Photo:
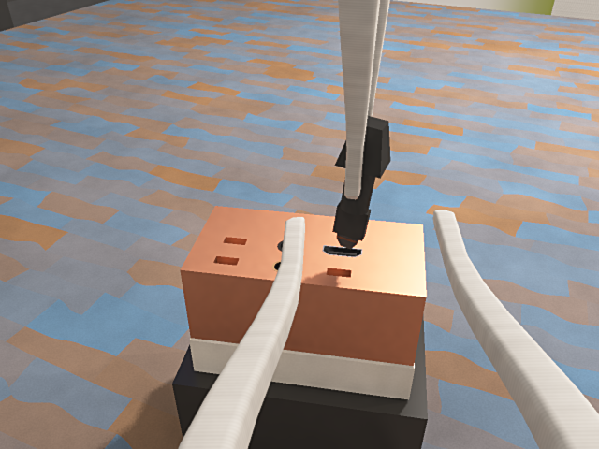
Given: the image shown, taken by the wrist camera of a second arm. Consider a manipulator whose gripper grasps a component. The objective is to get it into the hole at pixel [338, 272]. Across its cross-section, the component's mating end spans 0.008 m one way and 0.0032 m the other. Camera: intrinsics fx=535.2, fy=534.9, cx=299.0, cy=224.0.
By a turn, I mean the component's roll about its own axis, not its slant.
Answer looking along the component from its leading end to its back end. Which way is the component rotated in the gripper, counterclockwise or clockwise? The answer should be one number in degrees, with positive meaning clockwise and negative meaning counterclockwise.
-8
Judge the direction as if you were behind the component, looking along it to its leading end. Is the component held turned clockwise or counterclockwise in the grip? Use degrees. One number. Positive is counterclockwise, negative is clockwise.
-8
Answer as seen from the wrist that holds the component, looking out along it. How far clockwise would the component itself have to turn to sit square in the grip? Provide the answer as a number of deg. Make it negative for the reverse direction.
-8
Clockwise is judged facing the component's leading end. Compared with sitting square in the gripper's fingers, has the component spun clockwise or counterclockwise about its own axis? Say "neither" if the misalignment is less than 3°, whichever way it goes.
counterclockwise
